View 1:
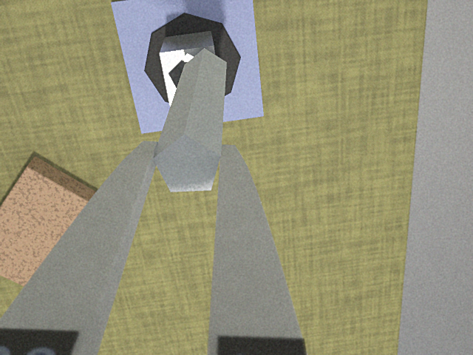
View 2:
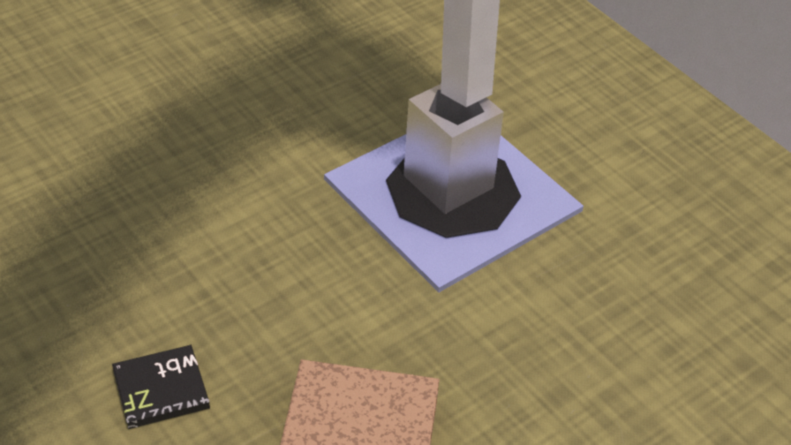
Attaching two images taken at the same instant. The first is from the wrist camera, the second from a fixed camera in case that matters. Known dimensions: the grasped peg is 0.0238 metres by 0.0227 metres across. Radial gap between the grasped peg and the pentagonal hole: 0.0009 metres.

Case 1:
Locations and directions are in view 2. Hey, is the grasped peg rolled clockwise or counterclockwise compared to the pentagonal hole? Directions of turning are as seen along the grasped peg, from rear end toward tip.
Clockwise

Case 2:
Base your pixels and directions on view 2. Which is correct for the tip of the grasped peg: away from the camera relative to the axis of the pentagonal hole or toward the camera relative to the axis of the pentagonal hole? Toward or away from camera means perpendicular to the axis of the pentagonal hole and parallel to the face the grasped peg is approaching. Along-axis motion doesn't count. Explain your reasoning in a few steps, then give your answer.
View 2: tip at (466, 87), pentagonal hole at (456, 105)
View 1: tip at (206, 70), pentagonal hole at (191, 77)
Let g be the gap along the axis, d the offset away from view 2's camera, and s the offset to the right in view 2
s ≈ 4.0 mm
In view 2 it looks 8.7 mm out along the axis: 0.75 g + 0.66 d = 8.7
In view 1 it looks -4.3 mm out along the axis: 0.25 g - 0.81 d + 0.52 s = -4.3
Solving: g = 3.7 mm, d = 9.0 mm
So: Away

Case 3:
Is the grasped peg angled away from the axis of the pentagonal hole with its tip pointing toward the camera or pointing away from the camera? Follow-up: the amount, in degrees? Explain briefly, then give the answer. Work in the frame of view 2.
Tip at (466, 87)
50 mm back along its center line: (471, 7)
If it were straight, that would be at (475, 0)
The difference has a component of 6.6 px toward the camera
At about 1.38 px/mm, that's 6.6 / 1.38 = 4.8 mm
Its rear end leans asin(4.8 / 50) = 6° that way, so its tip points away from the camera
So: 6° away

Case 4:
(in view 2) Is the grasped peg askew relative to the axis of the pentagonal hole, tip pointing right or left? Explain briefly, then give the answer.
Tip at (466, 87)
50 mm back along its center line: (471, 7)
If it were straight, that would be at (475, 0)
The difference has a component of 3.7 px left
At about 2.29 px/mm, that's 3.7 / 2.29 = 1.6 mm
Its rear end leans asin(1.6 / 50) = 2° that way, so its tip points right
So: Right
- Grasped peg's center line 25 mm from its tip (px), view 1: (203, 84)
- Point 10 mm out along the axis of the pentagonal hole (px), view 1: (191, 82)
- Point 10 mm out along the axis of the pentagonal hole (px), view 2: (457, 89)
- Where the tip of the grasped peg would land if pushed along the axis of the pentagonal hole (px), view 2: (465, 93)
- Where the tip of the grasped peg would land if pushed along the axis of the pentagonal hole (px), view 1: (206, 68)
